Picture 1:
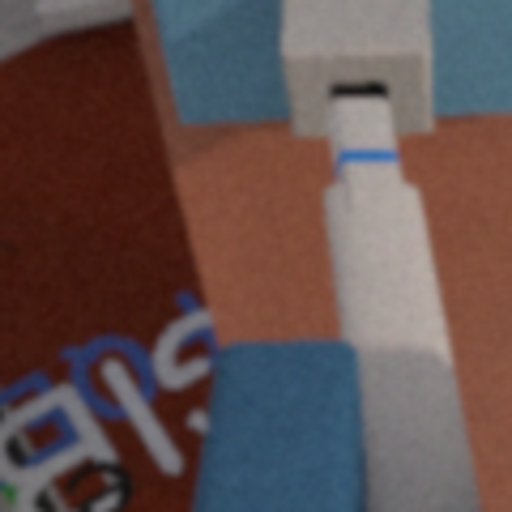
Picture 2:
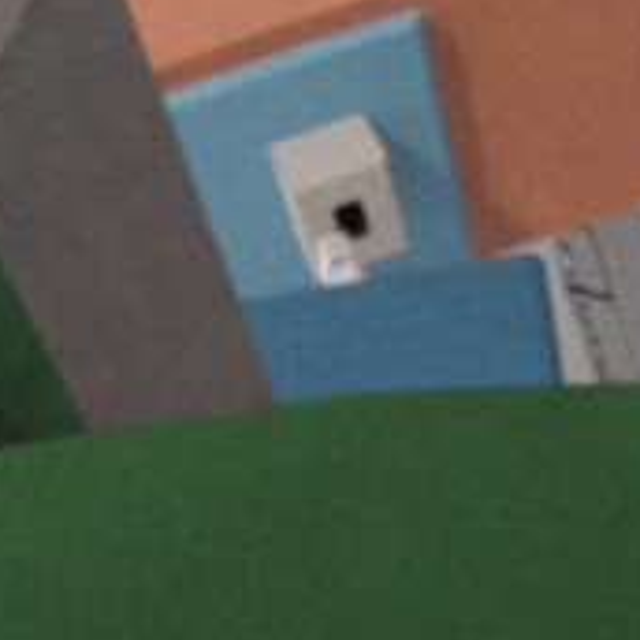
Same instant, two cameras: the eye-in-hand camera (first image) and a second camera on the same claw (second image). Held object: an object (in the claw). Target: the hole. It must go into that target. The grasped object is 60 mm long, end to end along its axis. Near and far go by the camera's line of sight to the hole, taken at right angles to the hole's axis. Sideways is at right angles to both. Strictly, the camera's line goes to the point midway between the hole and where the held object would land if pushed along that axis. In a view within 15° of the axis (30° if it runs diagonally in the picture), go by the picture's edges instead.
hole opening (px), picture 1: (358, 96)
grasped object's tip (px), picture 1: (357, 110)
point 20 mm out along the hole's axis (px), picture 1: (354, 308)
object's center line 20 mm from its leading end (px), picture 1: (393, 331)
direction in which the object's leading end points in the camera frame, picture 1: [-0.13, -0.87, 0.48]
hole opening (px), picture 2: (351, 221)
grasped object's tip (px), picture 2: (333, 253)
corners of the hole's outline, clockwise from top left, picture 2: (330, 207), (361, 196), (372, 234), (341, 244)
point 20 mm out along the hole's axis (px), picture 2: (413, 345)
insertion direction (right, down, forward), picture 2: [-0.26, -0.64, 0.72]
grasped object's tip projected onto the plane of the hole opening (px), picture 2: (322, 230)
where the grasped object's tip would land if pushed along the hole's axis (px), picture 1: (357, 70)
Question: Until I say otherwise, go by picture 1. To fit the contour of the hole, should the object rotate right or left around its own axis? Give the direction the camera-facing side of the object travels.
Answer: left
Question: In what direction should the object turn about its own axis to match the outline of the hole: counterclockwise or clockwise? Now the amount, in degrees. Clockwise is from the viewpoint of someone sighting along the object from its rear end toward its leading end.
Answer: counterclockwise, 12 degrees
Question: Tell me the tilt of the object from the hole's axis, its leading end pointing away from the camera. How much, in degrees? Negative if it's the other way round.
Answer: +1
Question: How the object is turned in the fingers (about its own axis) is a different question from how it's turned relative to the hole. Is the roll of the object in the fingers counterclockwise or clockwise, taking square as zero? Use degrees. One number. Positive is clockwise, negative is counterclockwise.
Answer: +12
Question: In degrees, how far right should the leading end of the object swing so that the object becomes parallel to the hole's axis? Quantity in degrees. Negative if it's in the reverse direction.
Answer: +8
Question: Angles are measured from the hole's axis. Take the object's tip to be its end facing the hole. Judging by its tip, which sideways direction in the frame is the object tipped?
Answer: Left
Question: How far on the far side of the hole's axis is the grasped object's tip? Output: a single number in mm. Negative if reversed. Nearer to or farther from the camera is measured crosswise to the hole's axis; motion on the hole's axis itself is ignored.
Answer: -2.9
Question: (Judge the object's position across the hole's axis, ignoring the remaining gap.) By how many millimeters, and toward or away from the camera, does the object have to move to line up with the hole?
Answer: 2.9 mm away from the camera.
